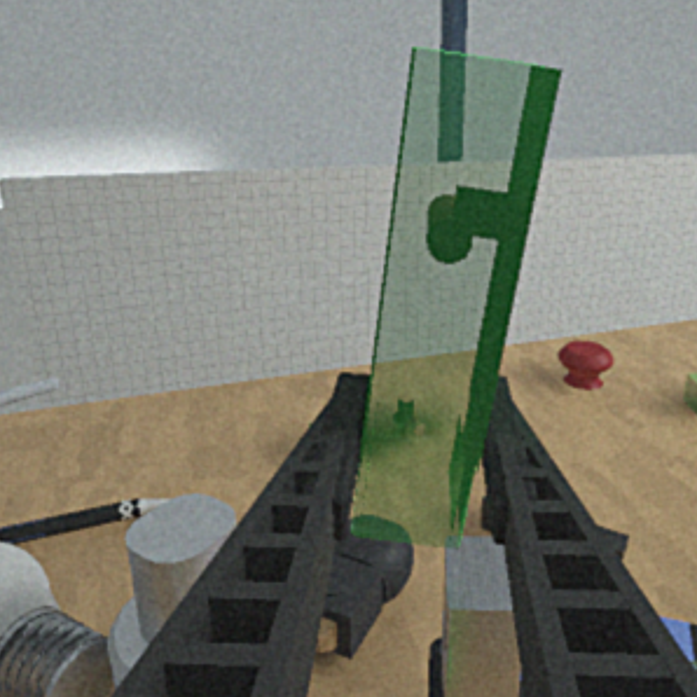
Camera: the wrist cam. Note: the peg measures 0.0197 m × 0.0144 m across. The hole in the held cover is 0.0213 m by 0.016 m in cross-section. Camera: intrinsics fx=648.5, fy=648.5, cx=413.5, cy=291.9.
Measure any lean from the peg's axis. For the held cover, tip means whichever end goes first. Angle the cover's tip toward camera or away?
toward

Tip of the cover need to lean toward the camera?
Yes

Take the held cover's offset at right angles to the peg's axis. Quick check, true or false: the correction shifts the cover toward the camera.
False

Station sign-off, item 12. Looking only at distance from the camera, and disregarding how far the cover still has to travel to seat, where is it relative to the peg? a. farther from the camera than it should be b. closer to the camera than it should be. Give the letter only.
b

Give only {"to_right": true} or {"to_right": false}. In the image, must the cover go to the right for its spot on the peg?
{"to_right": true}

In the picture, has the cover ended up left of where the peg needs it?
Yes

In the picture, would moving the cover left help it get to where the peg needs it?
No

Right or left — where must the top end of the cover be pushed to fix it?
It must be pushed to the left.
